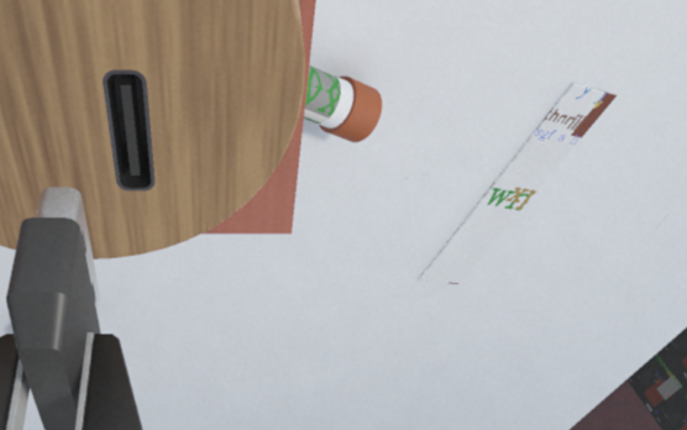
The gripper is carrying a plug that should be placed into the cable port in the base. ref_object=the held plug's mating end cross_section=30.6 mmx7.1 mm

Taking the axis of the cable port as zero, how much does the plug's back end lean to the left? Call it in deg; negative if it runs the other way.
0
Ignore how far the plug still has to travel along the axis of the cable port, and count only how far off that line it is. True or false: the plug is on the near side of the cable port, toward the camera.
True
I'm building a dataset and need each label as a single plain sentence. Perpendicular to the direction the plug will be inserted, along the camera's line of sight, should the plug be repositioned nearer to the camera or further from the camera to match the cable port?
It should be repositioned further from the camera.
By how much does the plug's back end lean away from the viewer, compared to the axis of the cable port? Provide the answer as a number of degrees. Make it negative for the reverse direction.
0
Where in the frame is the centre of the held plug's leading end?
[72, 249]
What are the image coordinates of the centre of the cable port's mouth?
[130, 135]
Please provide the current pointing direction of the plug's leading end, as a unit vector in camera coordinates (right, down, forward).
[0.00, -0.81, 0.58]
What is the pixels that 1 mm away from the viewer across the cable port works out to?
3.6
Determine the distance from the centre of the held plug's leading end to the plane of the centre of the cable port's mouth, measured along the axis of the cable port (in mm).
40.5
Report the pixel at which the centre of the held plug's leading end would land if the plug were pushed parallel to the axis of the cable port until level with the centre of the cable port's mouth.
[92, 113]
